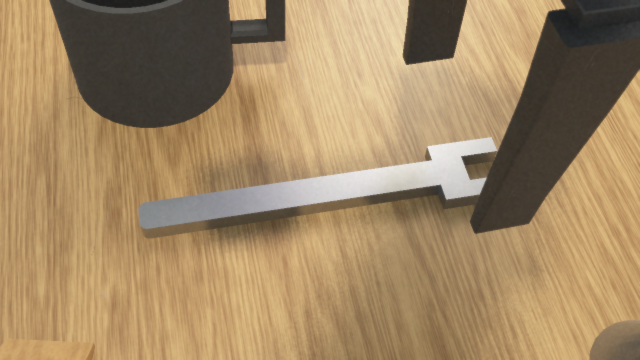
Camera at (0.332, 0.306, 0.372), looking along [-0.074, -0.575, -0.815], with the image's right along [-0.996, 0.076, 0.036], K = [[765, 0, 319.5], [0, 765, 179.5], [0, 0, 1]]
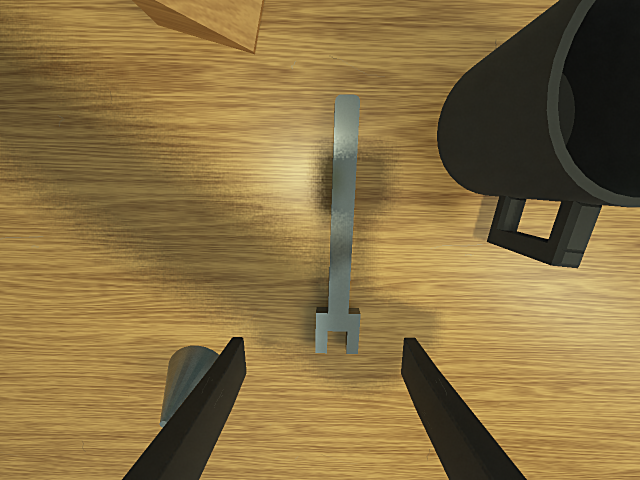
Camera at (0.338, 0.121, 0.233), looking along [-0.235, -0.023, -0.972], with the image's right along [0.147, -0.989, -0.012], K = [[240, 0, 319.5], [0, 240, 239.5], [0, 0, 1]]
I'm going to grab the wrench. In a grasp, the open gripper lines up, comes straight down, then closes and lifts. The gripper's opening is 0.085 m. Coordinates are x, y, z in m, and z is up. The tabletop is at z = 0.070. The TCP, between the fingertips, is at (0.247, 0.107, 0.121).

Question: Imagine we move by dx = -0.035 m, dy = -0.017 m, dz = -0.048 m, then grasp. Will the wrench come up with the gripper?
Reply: Yes.

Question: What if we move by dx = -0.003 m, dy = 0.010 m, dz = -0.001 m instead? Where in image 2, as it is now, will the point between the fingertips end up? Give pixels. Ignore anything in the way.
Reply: (304, 356)

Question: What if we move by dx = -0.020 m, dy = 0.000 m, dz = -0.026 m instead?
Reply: (318, 353)
